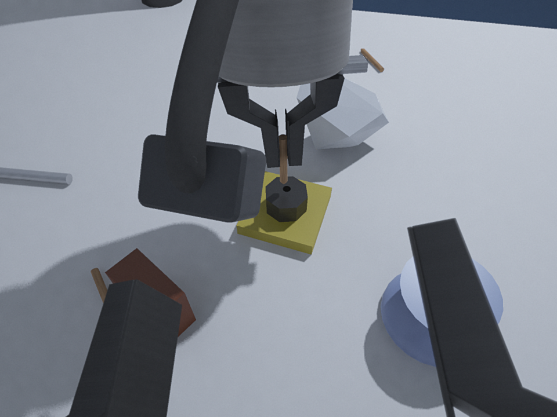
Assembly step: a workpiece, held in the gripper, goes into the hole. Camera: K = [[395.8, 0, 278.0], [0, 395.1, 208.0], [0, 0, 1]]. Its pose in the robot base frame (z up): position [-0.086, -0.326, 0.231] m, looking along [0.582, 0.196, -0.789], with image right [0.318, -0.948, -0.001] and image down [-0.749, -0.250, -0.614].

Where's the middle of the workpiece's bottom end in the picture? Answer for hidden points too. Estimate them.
(283, 183)
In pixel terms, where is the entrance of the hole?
(286, 188)
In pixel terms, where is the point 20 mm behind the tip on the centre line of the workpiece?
(283, 163)
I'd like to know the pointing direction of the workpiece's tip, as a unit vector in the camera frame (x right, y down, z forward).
[0.02, 0.59, 0.81]
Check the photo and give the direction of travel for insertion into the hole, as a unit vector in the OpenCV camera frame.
[0.00, 0.61, 0.79]
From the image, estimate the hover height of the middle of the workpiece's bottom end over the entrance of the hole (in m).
0.007
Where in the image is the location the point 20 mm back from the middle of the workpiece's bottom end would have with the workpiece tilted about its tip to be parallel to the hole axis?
(284, 162)
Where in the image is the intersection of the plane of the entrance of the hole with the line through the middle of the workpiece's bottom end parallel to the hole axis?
(283, 189)
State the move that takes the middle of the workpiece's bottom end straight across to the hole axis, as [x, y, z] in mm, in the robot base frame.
[1.6, -1.7, 0.0]
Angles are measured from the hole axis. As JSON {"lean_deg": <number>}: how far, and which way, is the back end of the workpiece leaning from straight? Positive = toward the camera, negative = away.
{"lean_deg": 2}
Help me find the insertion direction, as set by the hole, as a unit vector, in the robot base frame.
[0.00, 0.00, -1.00]
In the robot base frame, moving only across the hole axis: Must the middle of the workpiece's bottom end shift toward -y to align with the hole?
Yes
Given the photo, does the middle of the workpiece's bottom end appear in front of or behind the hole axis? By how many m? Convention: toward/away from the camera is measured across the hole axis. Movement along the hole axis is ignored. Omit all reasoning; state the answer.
0.001 m in front
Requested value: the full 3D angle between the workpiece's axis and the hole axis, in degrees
2
